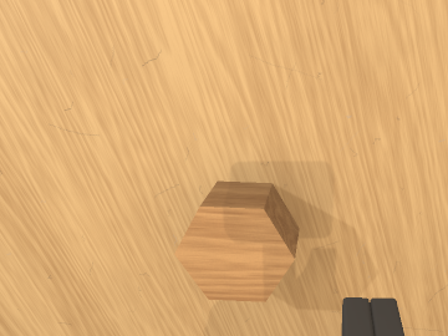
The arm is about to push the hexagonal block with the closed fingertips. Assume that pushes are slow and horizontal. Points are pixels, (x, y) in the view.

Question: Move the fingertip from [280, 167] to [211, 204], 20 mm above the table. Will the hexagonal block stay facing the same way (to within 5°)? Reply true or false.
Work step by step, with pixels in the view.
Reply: In the view, it goes mostly left.
The center of mass is at [241, 240].
The push's line passes above the center of mass.
Pushing left, above the center of mass, turns it counterclockwise.
Answer: false
